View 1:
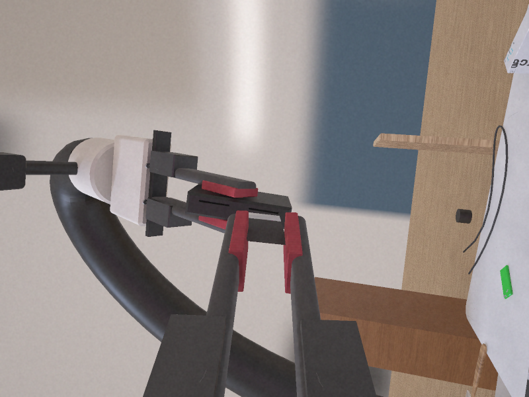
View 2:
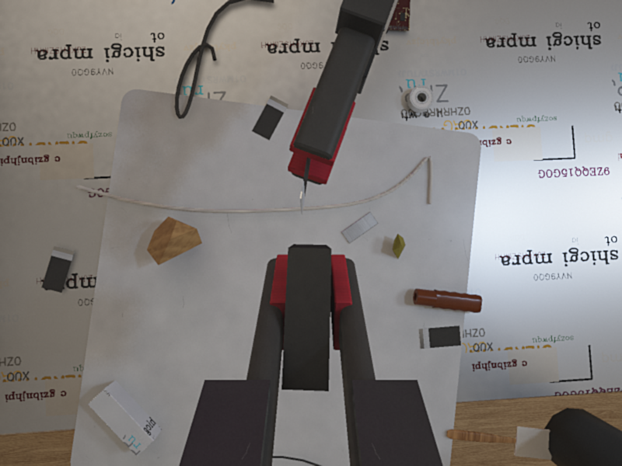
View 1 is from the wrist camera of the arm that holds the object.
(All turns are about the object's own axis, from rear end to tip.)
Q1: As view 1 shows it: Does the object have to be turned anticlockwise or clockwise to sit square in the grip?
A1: Anticlockwise
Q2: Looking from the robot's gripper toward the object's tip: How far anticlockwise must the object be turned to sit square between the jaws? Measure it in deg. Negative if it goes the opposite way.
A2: 6
